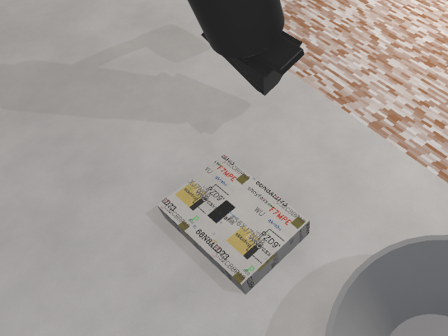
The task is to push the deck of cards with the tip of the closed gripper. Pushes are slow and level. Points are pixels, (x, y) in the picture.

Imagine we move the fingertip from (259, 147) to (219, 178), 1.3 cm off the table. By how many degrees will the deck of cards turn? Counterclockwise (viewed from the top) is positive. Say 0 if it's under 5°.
22
